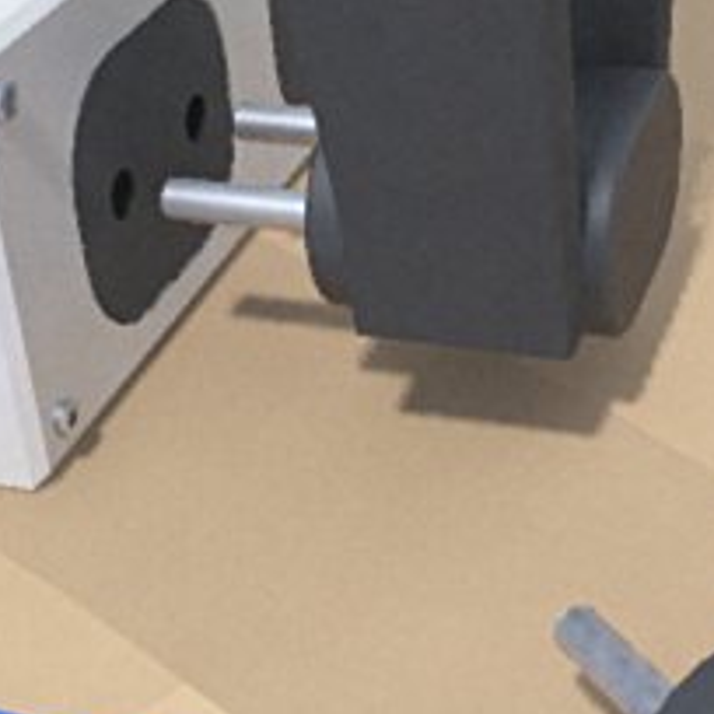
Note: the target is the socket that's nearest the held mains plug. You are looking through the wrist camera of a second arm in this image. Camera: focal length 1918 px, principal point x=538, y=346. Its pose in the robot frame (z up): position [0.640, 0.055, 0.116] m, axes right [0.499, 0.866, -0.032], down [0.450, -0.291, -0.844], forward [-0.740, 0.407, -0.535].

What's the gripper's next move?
It's lined up and straight, so guide it straight in.
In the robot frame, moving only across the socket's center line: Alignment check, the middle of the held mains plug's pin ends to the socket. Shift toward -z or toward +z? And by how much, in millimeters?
-z, 0.3 mm
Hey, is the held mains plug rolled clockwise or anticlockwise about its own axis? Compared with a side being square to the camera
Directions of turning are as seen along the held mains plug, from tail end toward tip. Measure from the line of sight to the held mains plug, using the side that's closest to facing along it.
Anticlockwise
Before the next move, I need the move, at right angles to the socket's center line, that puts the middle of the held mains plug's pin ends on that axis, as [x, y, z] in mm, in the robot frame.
[-0.2, 0.2, -0.3]
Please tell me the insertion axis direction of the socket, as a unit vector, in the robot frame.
[-0.71, -0.70, 0.00]
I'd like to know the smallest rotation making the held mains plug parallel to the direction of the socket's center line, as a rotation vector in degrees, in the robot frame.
[0, 0, 0]
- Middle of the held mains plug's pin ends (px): x=204, y=157
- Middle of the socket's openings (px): x=160, y=154
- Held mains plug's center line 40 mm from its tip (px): x=557, y=192
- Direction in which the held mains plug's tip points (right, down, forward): [-0.96, -0.11, 0.24]
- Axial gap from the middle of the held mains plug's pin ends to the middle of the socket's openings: 5.3 mm
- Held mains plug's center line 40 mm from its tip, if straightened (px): x=557, y=192
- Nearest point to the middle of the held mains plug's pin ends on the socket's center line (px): x=205, y=159
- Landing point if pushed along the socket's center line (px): x=159, y=153
